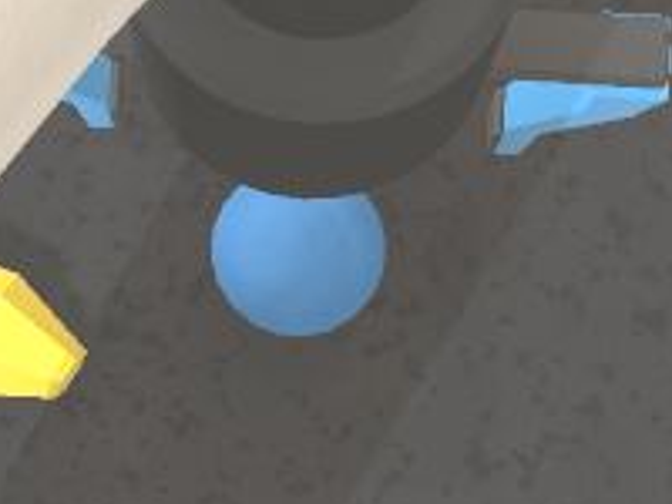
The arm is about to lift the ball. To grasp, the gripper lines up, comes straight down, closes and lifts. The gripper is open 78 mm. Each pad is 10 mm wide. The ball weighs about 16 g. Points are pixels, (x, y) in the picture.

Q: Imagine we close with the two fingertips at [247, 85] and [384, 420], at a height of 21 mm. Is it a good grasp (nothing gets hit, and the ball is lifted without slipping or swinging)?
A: Yes
